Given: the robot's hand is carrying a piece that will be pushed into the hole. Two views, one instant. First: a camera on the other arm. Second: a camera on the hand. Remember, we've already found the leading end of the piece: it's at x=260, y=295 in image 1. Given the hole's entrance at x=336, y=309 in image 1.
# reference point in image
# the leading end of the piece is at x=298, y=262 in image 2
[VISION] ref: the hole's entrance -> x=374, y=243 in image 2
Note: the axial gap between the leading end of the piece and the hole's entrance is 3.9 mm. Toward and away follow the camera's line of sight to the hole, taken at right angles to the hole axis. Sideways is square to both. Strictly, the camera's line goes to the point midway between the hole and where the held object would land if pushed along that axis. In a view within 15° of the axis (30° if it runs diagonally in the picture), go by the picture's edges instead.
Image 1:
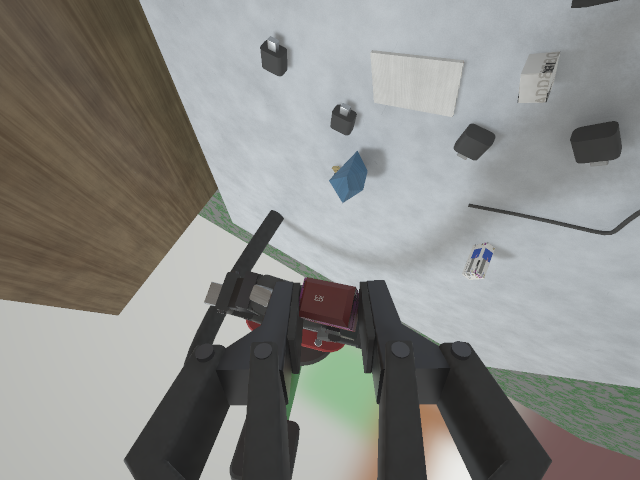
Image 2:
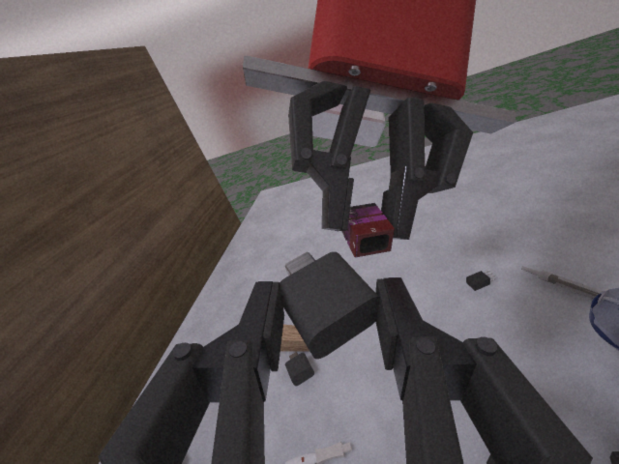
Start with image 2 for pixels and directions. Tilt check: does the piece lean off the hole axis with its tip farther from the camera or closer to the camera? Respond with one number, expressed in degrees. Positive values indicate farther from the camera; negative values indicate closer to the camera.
-10
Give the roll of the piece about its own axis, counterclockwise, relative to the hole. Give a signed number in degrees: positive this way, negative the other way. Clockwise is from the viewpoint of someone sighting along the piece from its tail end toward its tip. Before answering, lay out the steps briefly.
Across its tip, its midline runs from x=286, y=269 to x=309, y=256
Matched to the hole, that would run from x=286, y=267 to x=309, y=257
So it's rolled about 9° counterclockwise
So: 9
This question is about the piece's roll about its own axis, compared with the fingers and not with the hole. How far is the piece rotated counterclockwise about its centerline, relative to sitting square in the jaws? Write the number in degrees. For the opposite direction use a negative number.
7
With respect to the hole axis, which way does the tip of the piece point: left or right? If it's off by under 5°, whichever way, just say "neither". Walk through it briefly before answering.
Tip at x=298, y=262
30 mm back along its center line: x=340, y=318
If it were straight, that would be at x=313, y=323
The difference has a component of 25.1 px right
At about 3.03 px/mm, that's 25.1 / 3.03 = 8.3 mm
Its tail end leans asin(8.3 / 30) = 16° that way, so its tip points left
So: Left
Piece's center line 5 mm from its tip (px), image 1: x=267, y=296
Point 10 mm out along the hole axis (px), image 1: x=340, y=312
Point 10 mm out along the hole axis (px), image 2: x=383, y=259
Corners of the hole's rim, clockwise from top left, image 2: x=360, y=238, x=389, y=233, x=387, y=249, x=359, y=254
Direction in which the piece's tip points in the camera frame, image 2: [-0.50, -0.55, 0.67]
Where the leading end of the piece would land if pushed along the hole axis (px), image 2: x=296, y=256
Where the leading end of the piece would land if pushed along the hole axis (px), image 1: x=256, y=293
